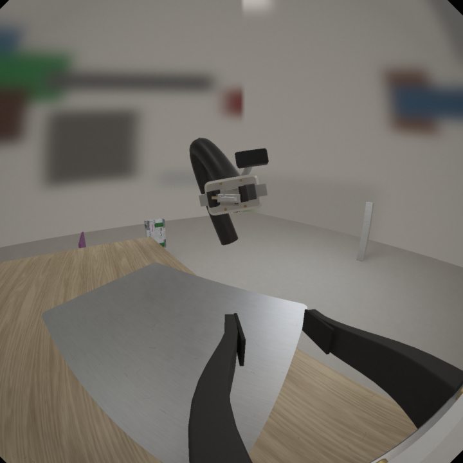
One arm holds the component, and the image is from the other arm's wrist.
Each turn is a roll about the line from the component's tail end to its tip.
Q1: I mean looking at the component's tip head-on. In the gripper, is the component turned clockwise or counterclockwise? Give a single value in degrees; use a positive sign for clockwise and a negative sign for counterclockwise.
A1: +11
